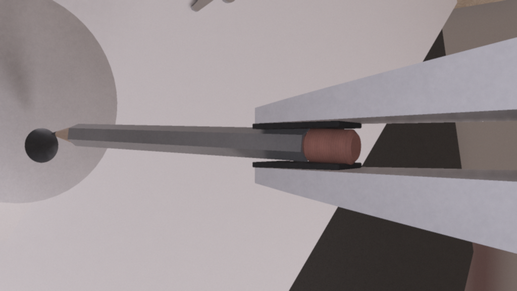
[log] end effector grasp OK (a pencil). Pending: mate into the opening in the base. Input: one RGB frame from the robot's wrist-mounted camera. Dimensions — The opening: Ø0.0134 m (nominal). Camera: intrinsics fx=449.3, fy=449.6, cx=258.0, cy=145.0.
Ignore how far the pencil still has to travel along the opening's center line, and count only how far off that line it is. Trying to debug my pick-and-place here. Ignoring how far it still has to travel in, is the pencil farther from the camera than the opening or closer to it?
Closer
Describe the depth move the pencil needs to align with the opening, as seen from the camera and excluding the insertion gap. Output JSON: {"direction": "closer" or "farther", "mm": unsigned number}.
{"direction": "farther", "mm": 1.9}
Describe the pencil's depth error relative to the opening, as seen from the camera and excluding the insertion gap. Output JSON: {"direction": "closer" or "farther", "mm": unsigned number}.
{"direction": "closer", "mm": 1.9}
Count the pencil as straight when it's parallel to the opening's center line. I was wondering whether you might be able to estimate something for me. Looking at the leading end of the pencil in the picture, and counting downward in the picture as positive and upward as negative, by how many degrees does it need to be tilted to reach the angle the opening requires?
+2°
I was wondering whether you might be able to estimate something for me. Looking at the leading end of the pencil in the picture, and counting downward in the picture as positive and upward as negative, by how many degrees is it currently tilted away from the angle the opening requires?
-2°
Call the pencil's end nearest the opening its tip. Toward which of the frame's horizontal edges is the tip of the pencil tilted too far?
Toward the top edge
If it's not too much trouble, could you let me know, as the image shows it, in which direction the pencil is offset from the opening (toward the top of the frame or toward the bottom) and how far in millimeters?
Toward the top of the frame, 4.3 mm
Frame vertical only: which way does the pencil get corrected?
Toward the bottom
